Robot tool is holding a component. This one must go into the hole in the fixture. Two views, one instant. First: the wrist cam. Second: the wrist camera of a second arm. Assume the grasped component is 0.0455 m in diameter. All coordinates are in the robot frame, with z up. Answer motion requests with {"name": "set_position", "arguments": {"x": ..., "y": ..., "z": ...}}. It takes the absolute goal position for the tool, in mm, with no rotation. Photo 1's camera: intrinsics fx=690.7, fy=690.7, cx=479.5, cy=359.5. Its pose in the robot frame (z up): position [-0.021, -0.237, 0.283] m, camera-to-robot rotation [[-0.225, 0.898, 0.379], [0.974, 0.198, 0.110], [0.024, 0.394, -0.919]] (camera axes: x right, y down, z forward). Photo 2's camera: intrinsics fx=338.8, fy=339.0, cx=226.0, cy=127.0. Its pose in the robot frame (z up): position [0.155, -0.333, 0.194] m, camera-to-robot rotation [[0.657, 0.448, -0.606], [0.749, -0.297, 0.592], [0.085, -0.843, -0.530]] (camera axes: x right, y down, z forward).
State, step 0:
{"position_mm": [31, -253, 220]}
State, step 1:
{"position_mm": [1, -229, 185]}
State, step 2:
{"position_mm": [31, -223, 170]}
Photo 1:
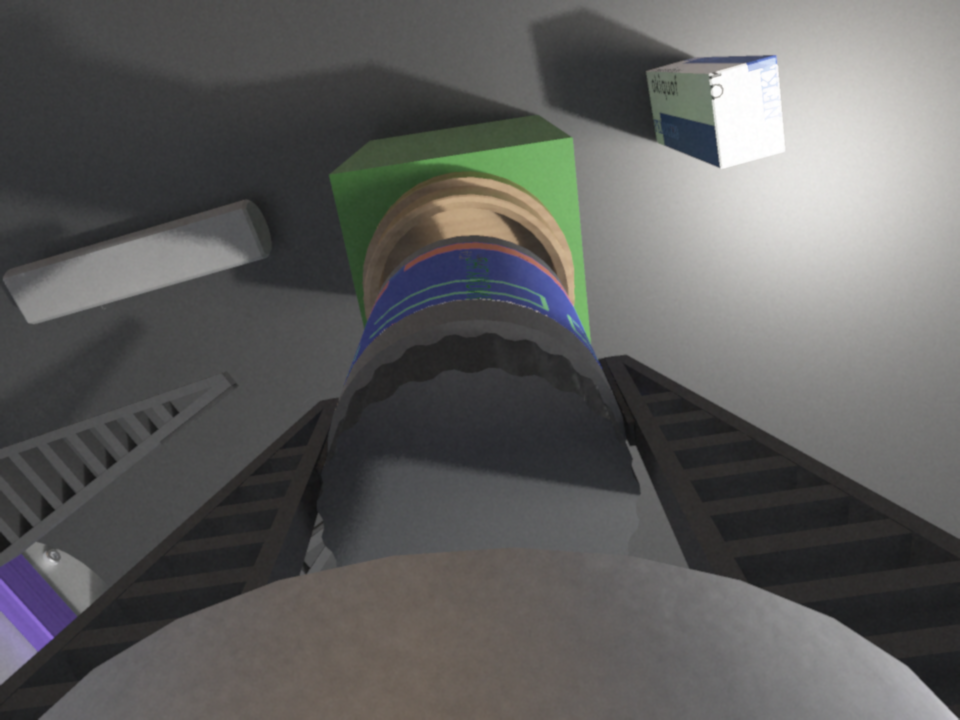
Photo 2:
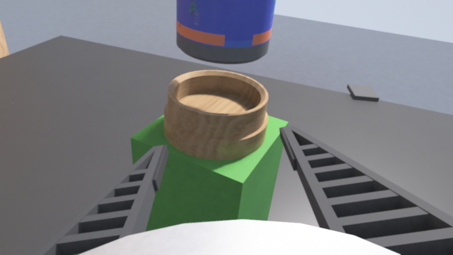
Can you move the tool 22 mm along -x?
{"name": "set_position", "arguments": {"x": 9, "y": -223, "z": 170}}
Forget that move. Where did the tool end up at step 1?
[1, -229, 185]
